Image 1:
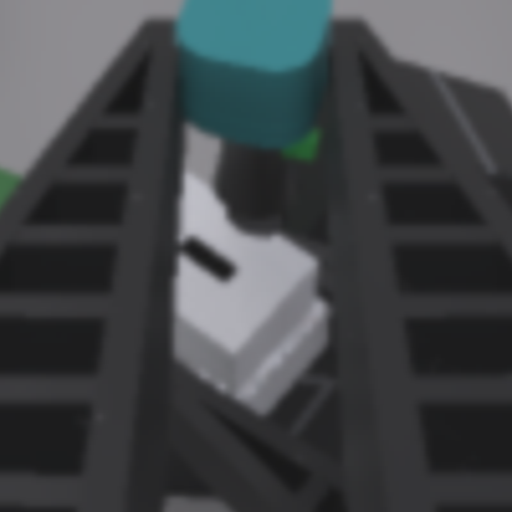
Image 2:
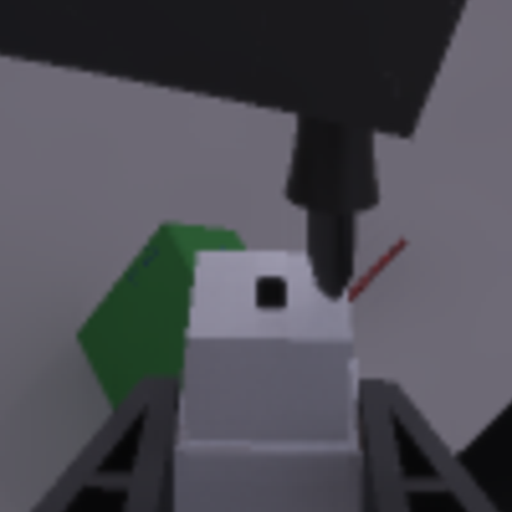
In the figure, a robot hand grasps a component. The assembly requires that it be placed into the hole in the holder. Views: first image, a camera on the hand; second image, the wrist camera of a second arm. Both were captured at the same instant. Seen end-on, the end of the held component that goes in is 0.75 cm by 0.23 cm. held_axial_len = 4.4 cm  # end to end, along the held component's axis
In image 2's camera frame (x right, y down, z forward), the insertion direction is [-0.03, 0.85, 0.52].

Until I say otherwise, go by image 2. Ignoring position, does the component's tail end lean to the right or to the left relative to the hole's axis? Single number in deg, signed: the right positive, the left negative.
0.0
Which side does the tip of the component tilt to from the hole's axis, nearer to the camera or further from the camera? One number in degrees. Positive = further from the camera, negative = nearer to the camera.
0.0
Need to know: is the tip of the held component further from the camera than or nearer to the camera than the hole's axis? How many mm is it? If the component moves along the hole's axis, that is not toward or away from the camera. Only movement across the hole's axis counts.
3 mm nearer
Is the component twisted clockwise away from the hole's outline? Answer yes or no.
No
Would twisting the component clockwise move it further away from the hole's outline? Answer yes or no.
No
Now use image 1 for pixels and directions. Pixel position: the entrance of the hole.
(207, 259)
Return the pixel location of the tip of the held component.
(255, 232)
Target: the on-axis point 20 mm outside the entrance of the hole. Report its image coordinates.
(203, 171)
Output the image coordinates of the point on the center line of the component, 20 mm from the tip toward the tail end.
(255, 143)
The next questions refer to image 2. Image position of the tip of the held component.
(328, 292)
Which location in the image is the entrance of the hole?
(270, 292)
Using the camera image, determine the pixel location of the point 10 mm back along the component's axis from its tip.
(331, 204)
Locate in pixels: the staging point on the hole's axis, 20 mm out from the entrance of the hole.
(273, 114)
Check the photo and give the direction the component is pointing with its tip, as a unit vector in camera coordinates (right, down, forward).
[-0.03, 0.85, 0.52]
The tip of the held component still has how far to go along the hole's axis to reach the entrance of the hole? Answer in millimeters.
1 mm
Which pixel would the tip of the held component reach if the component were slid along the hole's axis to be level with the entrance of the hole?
(328, 304)
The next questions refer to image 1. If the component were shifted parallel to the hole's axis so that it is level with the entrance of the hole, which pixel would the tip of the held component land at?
(255, 238)
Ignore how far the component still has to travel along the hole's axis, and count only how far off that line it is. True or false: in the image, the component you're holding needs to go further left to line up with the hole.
True
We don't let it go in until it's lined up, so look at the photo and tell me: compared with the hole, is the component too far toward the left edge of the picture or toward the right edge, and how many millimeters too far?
Toward the right edge, 6 mm
